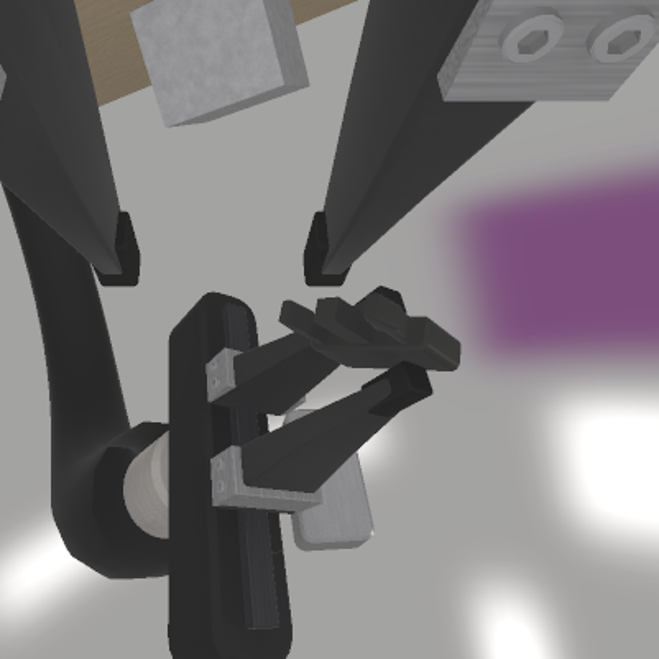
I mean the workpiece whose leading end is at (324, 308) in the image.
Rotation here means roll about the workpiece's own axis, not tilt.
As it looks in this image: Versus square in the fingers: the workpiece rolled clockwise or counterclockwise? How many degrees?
Clockwise, 24 degrees
